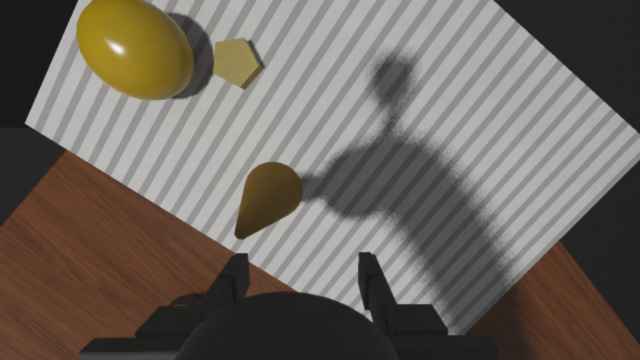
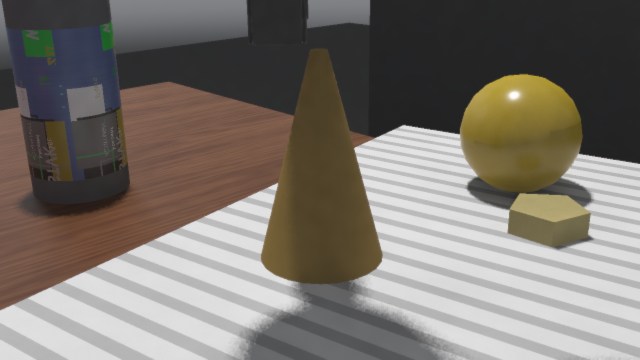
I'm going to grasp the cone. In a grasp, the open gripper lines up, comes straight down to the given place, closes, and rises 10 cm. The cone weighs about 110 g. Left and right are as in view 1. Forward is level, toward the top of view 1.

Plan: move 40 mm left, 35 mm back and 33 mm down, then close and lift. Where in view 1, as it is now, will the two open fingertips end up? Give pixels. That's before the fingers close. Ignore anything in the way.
[212, 285] and [295, 284]

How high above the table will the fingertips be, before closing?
86 mm

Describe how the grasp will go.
The fingers miss it, and close on air.
